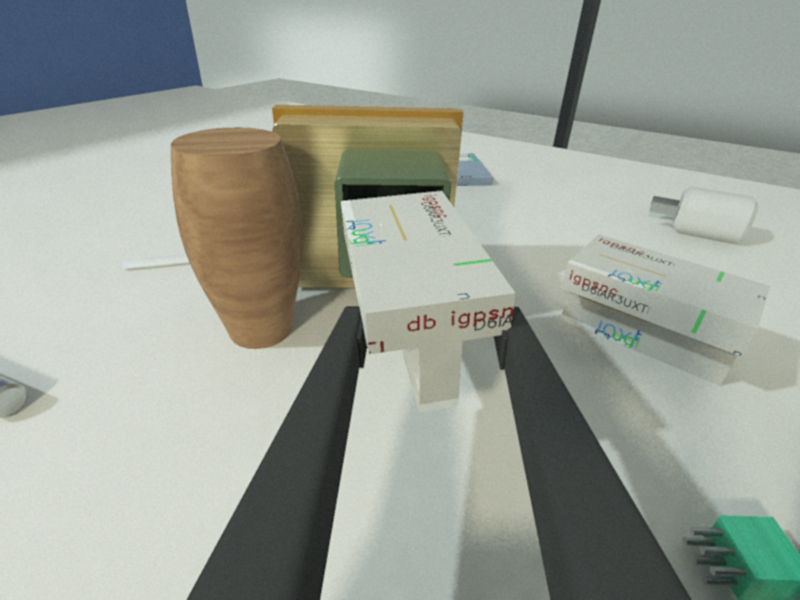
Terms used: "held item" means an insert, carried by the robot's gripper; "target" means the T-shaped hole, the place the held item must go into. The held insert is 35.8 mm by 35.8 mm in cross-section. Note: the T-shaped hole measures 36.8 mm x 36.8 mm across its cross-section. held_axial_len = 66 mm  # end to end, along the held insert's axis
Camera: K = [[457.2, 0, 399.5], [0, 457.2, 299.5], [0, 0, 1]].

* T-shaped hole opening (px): x=392, y=231
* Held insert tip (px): x=394, y=242
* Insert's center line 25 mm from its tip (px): x=407, y=276
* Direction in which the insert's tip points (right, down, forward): [-0.19, -0.56, 0.81]
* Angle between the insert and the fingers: 13 degrees

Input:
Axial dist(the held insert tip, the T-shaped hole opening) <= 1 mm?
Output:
No
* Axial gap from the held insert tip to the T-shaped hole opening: 7.1 mm
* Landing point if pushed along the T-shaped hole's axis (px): x=393, y=233
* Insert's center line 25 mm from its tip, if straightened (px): x=396, y=277
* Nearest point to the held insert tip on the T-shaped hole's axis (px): x=392, y=239

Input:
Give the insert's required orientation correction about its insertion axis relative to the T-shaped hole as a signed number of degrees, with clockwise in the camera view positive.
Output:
3°

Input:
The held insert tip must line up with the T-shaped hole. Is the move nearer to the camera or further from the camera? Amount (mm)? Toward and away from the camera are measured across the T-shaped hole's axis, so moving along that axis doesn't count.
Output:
0.9 mm nearer

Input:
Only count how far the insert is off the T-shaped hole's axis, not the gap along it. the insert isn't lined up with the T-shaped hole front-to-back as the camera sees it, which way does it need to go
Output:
forward, toward the camera

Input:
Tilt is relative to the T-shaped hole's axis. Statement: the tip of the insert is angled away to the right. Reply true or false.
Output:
false

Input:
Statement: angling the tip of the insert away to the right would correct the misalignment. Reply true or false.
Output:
true
